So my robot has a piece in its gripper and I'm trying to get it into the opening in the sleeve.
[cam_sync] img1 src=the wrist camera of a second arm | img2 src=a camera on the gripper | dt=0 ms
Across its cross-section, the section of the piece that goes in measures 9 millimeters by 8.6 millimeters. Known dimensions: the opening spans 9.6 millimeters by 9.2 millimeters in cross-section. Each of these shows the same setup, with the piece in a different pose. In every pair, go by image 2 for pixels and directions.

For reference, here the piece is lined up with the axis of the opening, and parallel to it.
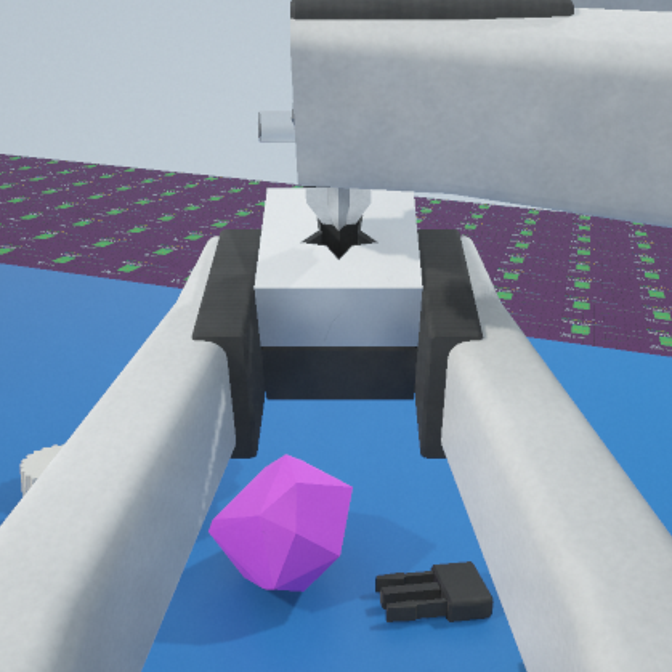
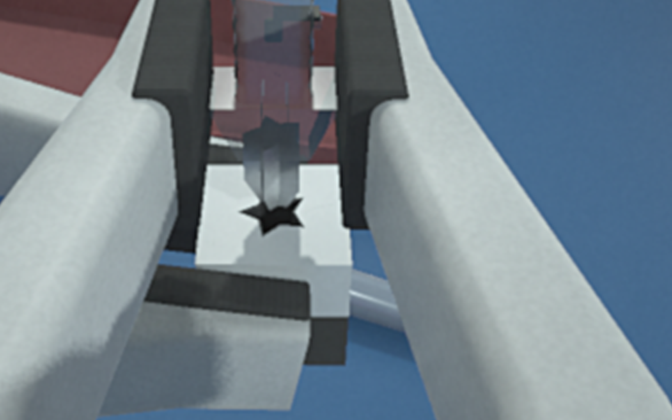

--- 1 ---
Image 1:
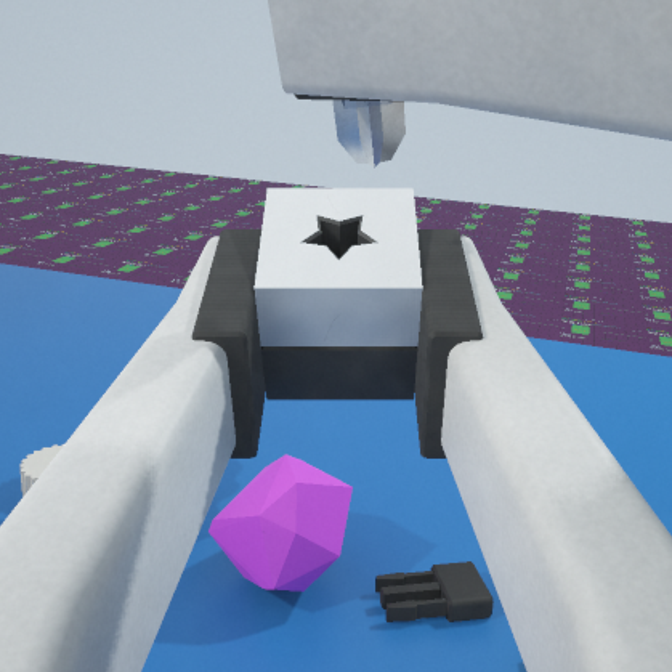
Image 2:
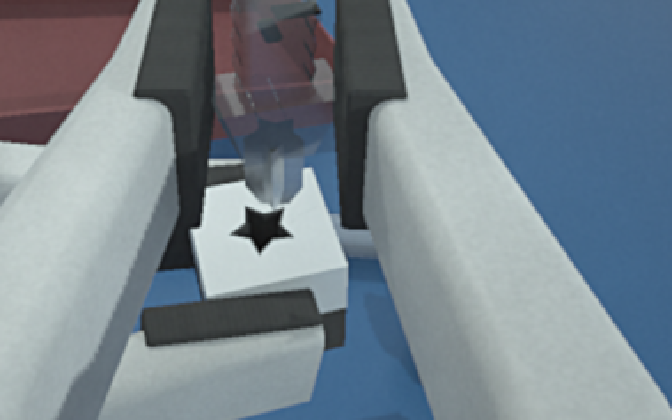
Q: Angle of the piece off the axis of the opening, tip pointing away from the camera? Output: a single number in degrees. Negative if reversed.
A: -6
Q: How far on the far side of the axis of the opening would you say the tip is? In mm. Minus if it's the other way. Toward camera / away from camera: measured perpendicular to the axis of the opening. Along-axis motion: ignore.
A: -4.5

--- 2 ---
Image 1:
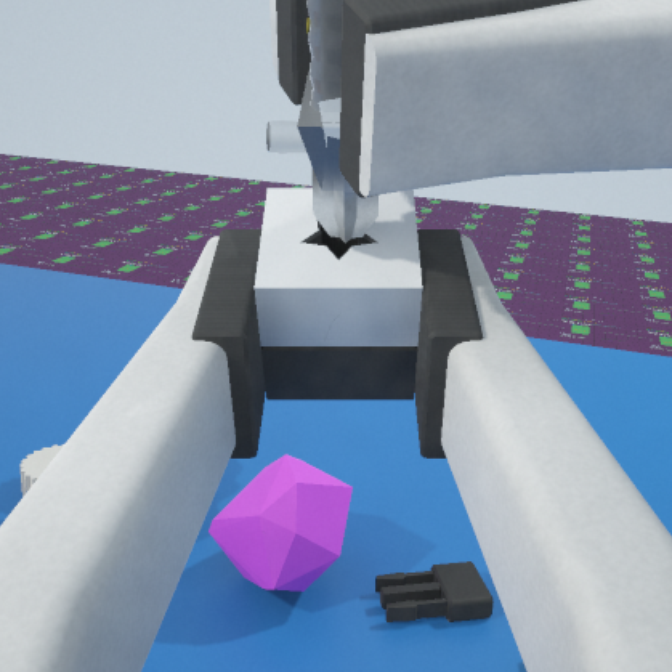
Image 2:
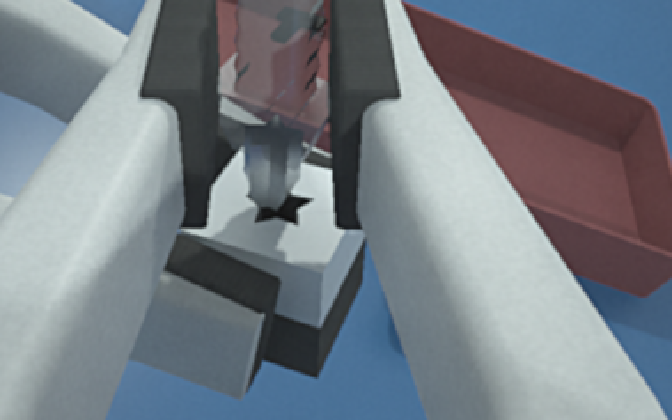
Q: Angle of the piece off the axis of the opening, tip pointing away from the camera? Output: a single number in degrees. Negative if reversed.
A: 1
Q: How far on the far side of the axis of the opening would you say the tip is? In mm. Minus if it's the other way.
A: -0.5

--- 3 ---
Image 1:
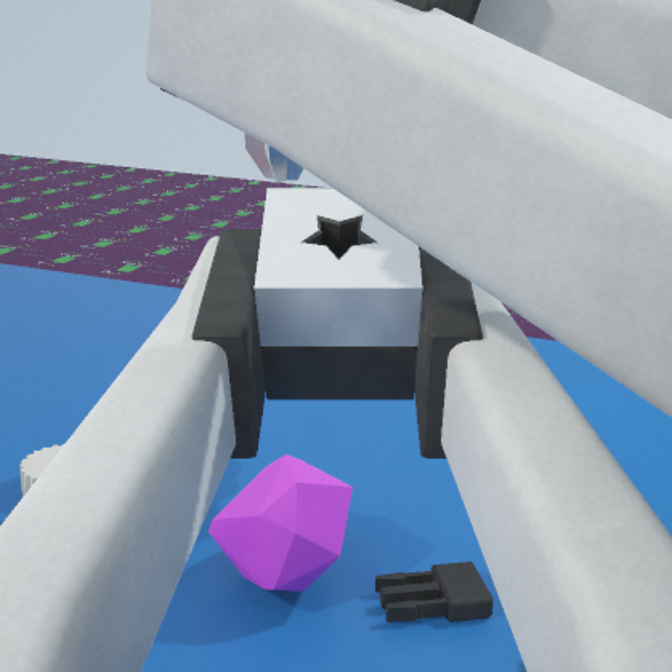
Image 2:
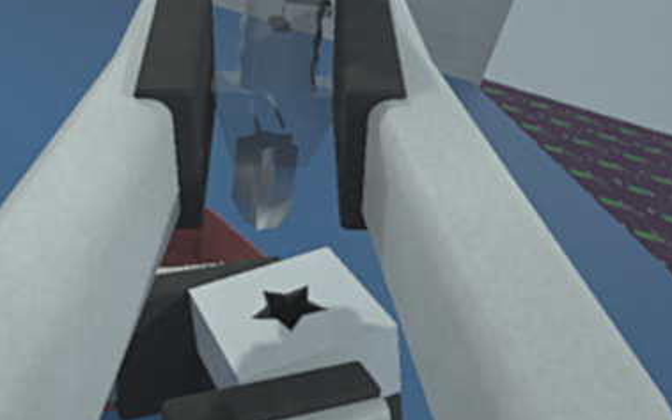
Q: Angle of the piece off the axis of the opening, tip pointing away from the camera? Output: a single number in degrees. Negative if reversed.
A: -5
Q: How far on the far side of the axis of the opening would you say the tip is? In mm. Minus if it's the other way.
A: 7.1

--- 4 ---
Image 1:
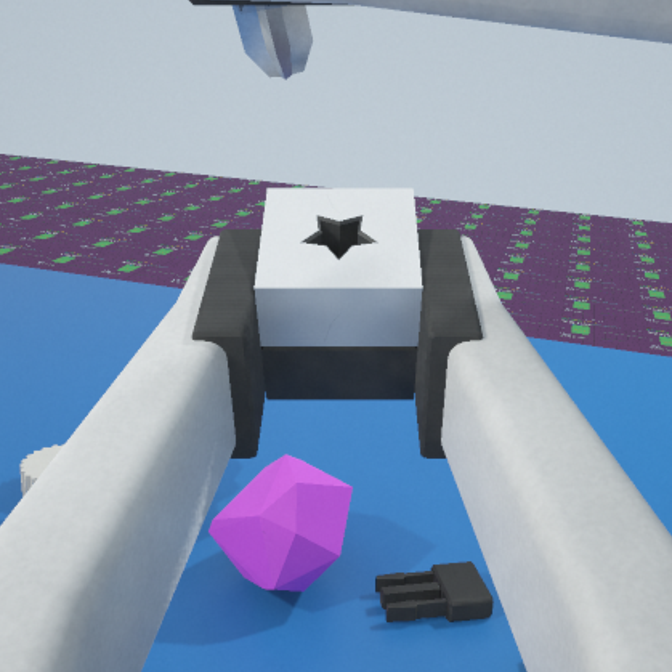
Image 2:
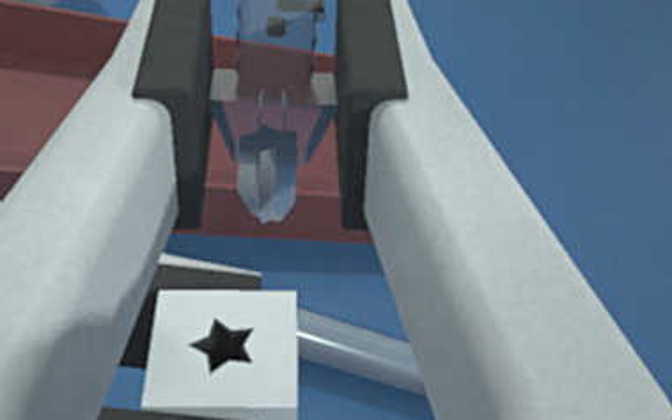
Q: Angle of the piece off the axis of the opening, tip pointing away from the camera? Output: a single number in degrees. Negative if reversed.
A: -10
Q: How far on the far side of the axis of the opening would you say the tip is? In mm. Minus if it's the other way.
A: 6.3

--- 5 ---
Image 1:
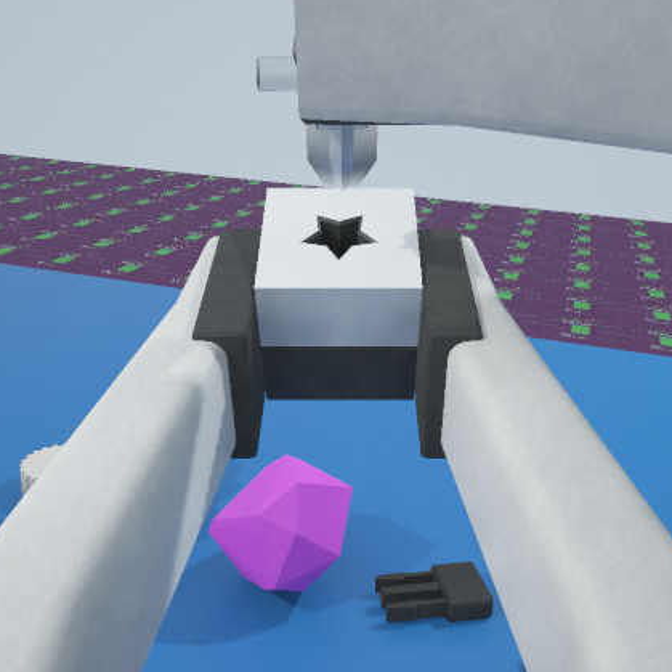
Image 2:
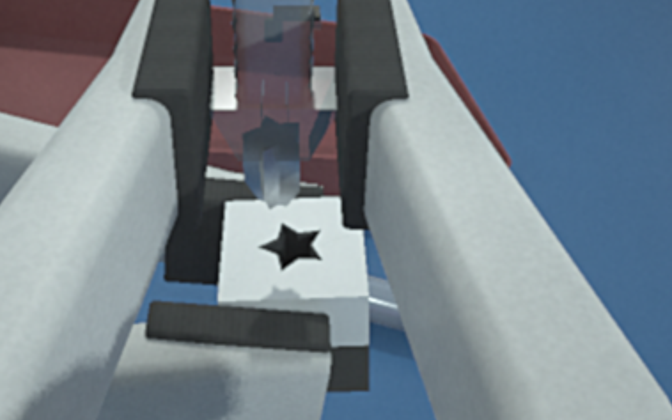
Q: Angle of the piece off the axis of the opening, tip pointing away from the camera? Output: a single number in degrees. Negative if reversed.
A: 0
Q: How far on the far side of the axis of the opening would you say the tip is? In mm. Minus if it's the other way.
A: -0.4
